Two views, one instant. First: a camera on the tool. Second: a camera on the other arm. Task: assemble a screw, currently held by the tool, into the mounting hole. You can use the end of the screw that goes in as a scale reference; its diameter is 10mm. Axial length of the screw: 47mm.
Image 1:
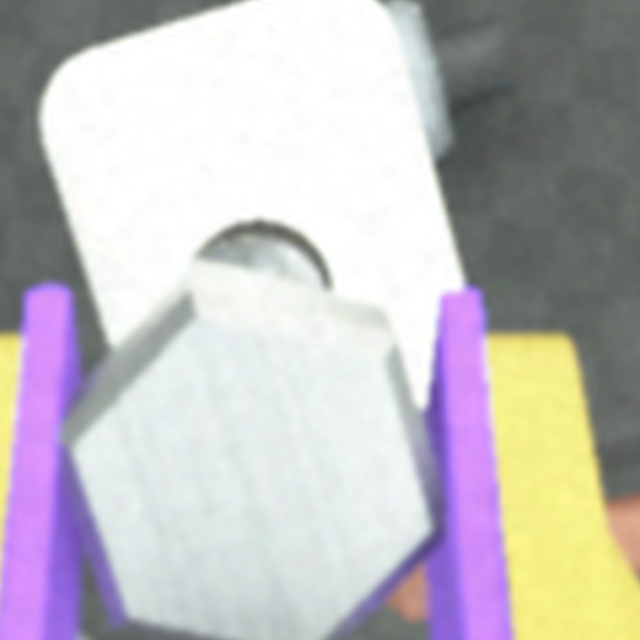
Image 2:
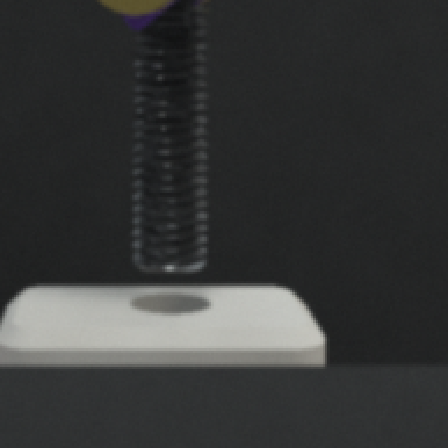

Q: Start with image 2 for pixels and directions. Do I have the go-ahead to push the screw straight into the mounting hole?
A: No. Tilt the screw's tail end 3° farther from the camera, pivoting on its tip. Then push it straight in.
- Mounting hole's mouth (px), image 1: x=259, y=293
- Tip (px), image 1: x=253, y=307
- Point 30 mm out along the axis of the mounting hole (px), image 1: x=236, y=385
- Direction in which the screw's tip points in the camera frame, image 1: [0.00, -0.27, 0.96]
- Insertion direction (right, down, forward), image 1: [0.04, -0.28, 0.96]
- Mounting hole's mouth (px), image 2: x=170, y=303
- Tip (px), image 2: x=170, y=263
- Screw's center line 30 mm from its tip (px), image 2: x=170, y=38
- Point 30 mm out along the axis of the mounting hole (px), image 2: x=171, y=77
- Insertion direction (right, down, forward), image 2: [0.00, 1.00, 0.03]
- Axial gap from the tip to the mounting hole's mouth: 5.2 mm
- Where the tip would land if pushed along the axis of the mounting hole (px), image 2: x=170, y=303
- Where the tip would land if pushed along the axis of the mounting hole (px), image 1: x=256, y=294
